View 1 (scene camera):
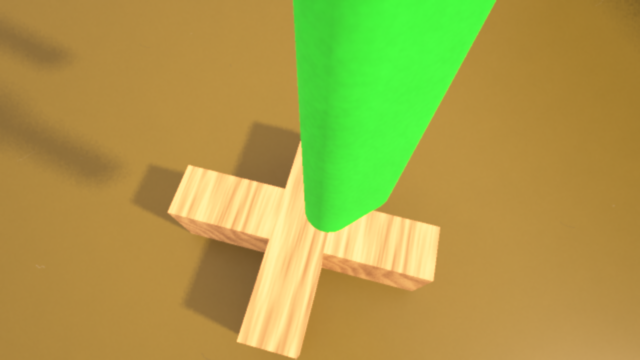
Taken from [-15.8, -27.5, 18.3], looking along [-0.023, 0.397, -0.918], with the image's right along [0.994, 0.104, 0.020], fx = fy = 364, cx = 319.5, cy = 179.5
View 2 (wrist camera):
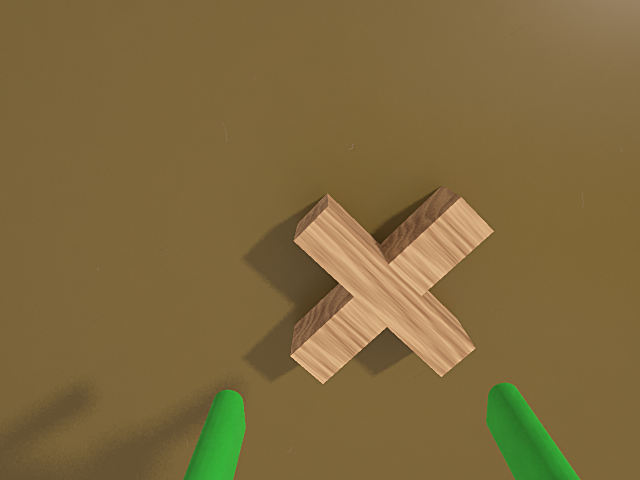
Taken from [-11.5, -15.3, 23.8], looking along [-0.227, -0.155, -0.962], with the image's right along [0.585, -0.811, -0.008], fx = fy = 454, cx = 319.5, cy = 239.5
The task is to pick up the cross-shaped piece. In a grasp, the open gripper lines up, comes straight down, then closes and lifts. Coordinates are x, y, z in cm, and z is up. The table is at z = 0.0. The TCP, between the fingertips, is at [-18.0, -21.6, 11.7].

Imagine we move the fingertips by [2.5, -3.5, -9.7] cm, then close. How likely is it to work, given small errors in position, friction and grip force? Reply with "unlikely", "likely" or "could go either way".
unlikely

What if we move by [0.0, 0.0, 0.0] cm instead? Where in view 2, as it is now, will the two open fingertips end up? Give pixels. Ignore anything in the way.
[244, 414] and [486, 408]
